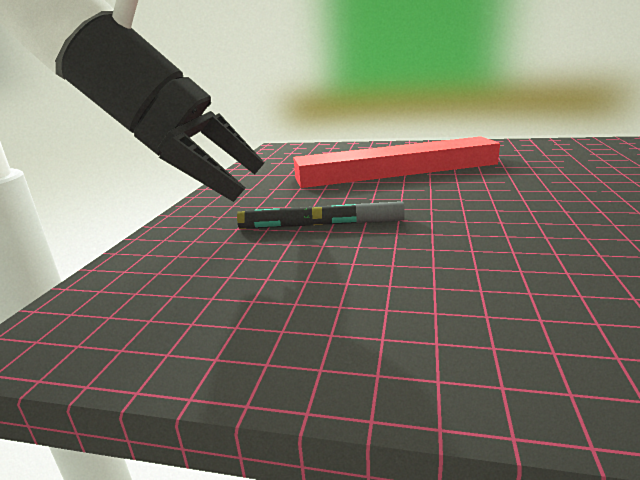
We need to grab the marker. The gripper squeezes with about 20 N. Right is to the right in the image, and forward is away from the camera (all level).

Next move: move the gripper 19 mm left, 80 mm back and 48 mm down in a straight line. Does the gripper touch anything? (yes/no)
yes
